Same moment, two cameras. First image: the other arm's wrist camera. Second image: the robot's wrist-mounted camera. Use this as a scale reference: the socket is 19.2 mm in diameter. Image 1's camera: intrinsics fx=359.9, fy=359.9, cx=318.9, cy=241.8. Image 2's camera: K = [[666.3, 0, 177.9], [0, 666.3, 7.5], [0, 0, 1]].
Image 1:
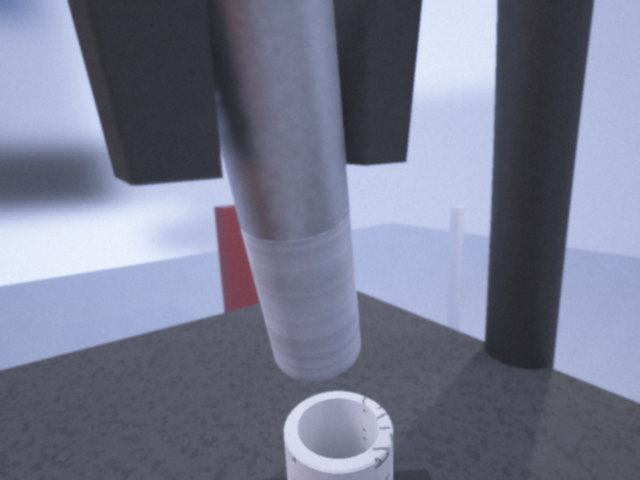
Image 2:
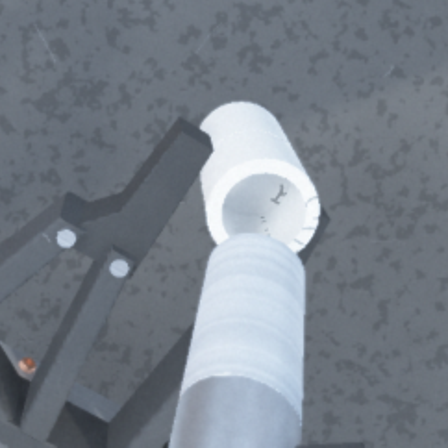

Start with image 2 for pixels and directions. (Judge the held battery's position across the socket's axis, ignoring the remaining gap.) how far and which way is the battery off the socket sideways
5 mm left
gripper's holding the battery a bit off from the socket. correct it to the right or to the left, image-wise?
to the right
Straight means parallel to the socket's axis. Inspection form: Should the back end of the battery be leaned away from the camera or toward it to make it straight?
The back end should be leaned 7° toward the camera.
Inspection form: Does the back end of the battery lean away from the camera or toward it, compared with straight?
The back end leans 7° away from the camera.
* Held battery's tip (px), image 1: (317,345)
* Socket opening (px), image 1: (338,425)
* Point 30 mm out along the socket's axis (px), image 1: (333,307)
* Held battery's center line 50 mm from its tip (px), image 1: (274,92)
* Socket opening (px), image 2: (263,213)
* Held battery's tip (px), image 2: (256,271)
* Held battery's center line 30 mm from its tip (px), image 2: (239,414)
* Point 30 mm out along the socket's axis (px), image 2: (290,289)
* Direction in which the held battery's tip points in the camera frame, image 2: [0.19, -0.34, 0.92]
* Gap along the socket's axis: 23 mm
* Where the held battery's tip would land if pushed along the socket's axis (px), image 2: (240,216)
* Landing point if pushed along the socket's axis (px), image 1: (321,436)
